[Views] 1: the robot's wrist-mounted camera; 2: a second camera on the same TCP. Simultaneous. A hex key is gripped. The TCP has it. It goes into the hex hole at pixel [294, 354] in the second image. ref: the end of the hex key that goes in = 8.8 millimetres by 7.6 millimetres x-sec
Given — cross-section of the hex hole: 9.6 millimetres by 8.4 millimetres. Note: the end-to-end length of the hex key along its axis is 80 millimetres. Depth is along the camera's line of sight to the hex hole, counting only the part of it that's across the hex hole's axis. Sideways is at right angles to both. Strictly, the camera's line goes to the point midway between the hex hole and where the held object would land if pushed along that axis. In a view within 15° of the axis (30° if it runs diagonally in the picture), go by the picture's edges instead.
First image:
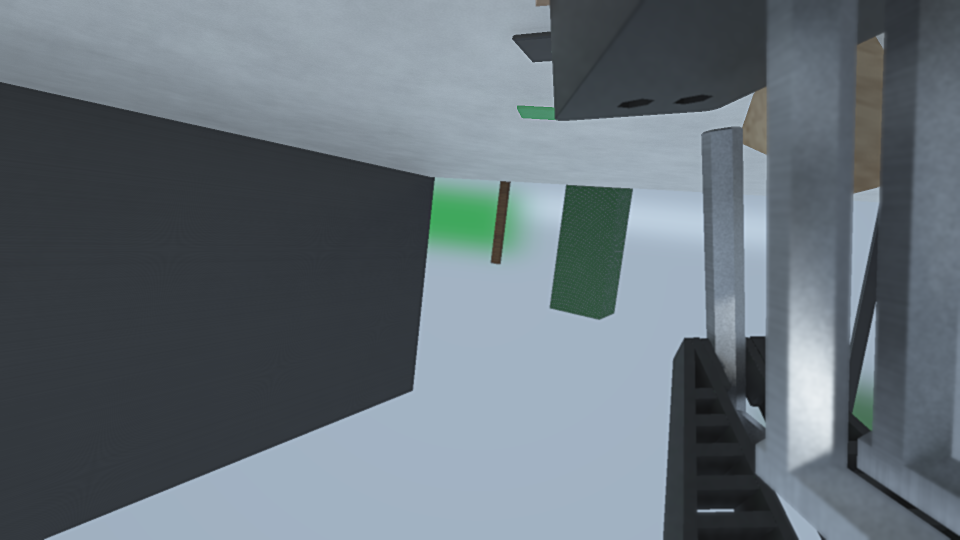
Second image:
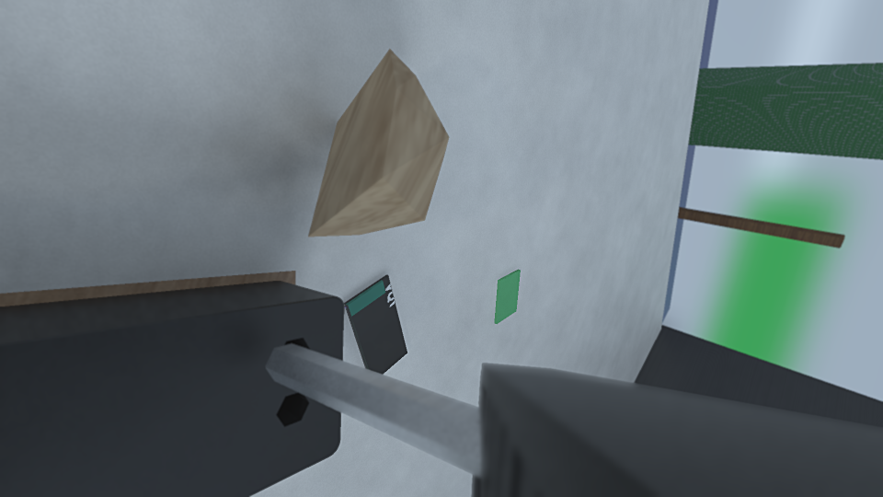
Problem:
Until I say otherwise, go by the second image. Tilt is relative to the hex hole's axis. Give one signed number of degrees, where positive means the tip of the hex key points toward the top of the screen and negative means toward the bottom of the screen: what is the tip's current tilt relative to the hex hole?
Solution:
-4

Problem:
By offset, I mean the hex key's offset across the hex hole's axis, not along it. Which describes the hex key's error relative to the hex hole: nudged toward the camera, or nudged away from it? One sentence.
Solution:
It's nudged toward the camera.

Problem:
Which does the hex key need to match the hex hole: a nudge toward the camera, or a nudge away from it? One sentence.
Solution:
It needs a nudge away from the camera.
